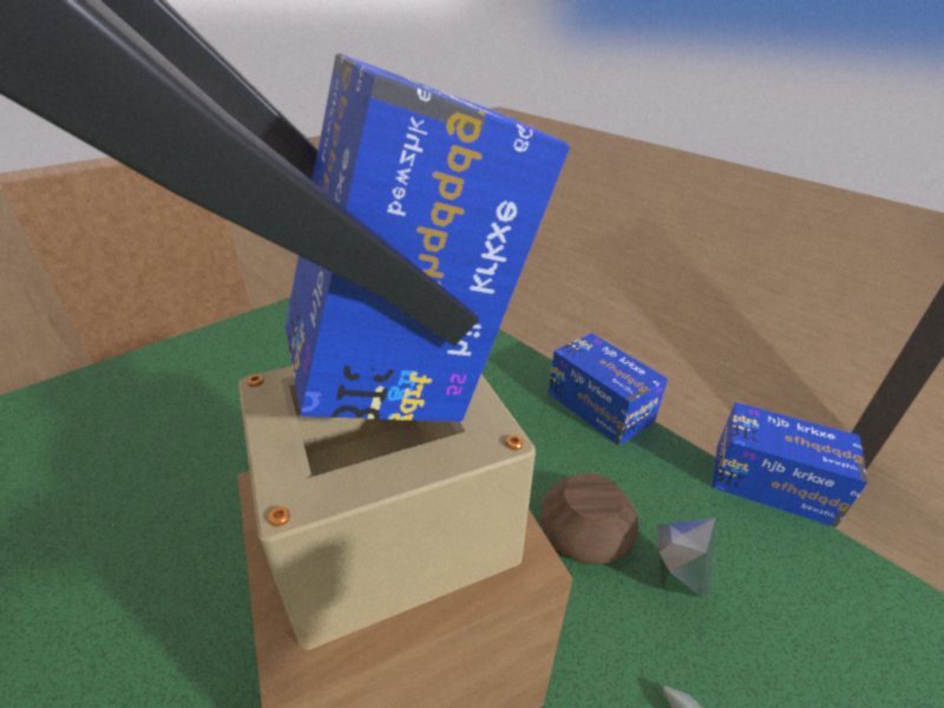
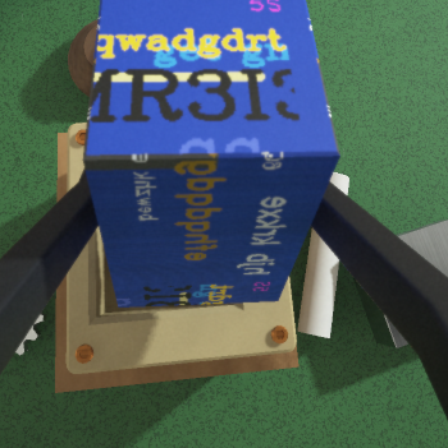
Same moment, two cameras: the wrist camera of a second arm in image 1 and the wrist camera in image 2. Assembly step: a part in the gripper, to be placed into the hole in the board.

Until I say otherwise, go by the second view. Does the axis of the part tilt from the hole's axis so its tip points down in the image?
Yes
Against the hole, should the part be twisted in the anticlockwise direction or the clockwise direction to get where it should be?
anticlockwise
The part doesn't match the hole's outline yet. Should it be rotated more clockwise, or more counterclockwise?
It should be rotated more counterclockwise.
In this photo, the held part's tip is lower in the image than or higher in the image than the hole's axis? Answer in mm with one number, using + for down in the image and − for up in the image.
-0.8
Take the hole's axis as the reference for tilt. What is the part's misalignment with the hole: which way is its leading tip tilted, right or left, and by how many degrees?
Right, 2 degrees
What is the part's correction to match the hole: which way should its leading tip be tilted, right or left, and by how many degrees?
Left, 2 degrees
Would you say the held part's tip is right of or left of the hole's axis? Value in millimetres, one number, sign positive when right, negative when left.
9.3
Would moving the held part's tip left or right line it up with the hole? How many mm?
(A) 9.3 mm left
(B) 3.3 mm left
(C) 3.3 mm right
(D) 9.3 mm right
A
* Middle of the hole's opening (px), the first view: (368, 403)
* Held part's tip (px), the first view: (369, 374)
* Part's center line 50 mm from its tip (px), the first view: (417, 203)
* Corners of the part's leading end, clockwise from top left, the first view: (287, 330), (417, 344), (459, 421), (302, 416)
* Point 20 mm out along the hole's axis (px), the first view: (361, 352)
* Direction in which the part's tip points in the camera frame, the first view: [-0.32, 0.84, 0.44]
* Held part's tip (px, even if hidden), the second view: (196, 231)
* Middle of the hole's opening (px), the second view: (163, 238)
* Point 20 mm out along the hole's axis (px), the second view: (164, 233)
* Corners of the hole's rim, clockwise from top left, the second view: (94, 175), (225, 168), (237, 304), (95, 317)
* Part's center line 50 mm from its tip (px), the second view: (203, 134)
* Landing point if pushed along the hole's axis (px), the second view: (192, 236)
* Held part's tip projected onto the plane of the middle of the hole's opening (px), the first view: (376, 422)
